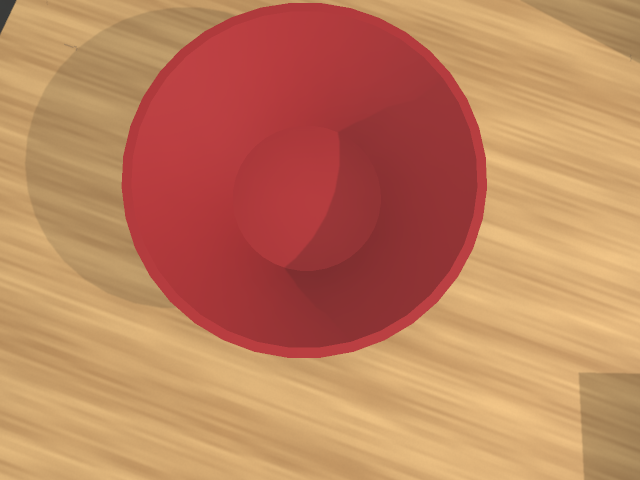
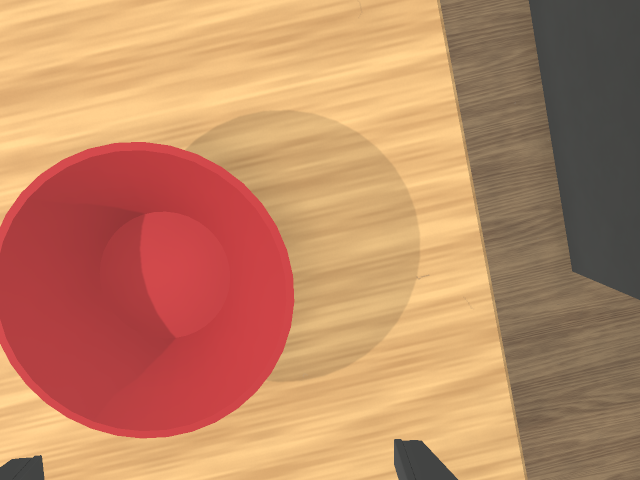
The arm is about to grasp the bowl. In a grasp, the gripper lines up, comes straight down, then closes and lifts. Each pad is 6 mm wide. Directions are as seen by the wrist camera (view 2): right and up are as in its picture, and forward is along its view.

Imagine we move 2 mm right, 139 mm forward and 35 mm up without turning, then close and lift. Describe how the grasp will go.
It swings in the fingers, since they grip too far from its center of mass.

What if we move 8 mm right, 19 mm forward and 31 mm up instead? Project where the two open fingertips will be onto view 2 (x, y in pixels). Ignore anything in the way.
[111, 315] and [415, 303]

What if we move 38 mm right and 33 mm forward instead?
[237, 420] and [514, 408]
